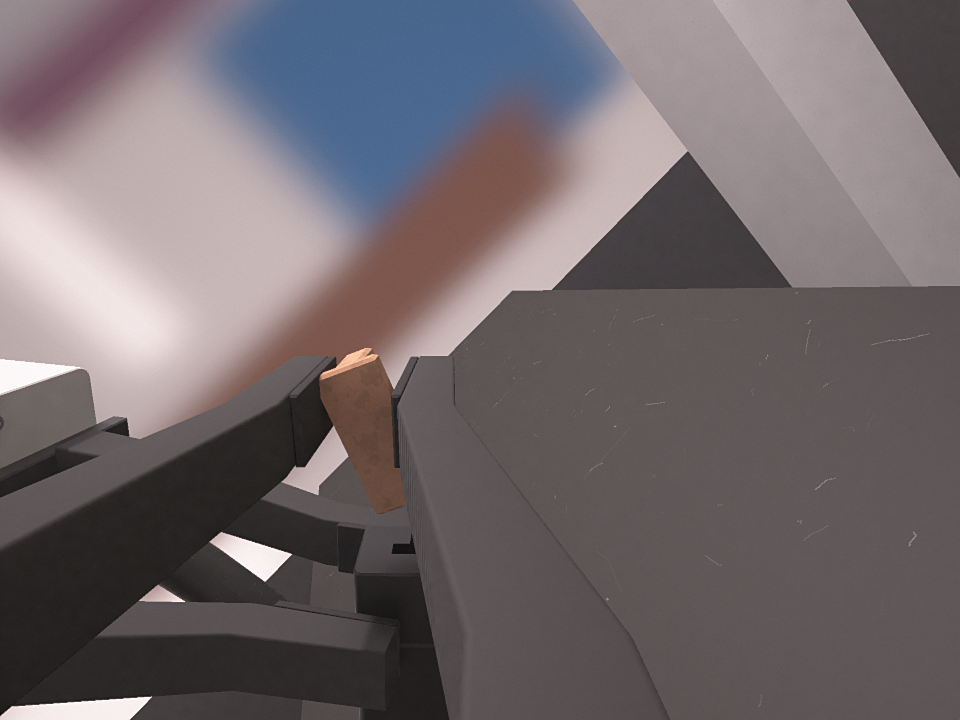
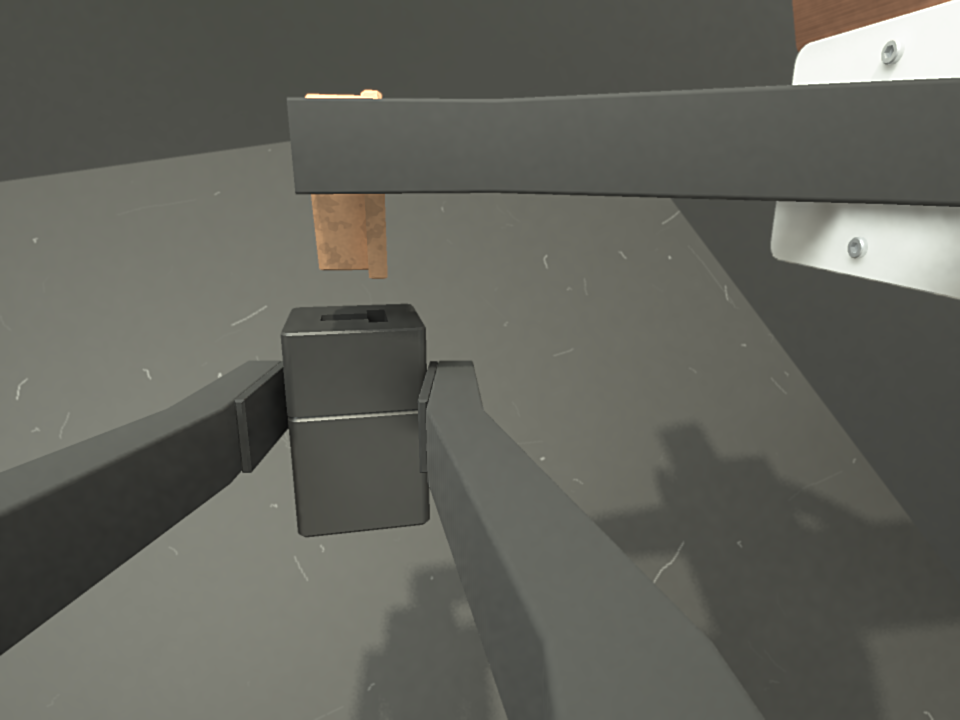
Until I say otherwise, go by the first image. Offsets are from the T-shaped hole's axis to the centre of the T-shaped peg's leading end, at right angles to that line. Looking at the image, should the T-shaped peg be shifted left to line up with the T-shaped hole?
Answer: No

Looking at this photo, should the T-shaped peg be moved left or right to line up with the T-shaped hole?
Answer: It should be moved right.

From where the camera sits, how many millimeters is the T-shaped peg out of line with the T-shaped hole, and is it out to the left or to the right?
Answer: 3 mm, to the left

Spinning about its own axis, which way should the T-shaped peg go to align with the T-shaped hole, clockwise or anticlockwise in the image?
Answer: It should go anticlockwise.

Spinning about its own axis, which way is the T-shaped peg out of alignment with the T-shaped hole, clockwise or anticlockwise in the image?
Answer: It's out clockwise.

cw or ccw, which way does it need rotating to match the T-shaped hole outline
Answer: ccw

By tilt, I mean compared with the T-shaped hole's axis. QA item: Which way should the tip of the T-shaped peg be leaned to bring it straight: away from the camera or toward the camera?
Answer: The tip should be leaned 3.0° away from the camera.

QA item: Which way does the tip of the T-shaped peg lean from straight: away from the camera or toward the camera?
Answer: The tip leans 3.0° toward the camera.

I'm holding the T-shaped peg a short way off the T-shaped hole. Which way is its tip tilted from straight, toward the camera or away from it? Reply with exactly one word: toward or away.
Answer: toward

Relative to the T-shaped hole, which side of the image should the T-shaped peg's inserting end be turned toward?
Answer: Left

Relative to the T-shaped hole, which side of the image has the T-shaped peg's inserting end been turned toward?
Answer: Right
